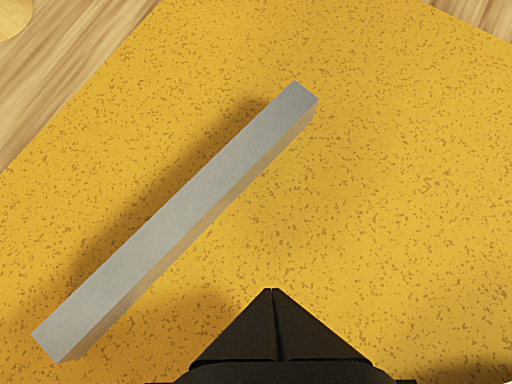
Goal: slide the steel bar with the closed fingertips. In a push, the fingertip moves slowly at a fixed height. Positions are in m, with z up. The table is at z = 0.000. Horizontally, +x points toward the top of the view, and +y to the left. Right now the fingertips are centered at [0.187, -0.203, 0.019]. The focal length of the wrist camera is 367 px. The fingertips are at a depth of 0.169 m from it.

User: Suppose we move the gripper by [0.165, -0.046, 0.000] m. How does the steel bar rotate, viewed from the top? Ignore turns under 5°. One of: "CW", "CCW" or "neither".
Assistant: neither
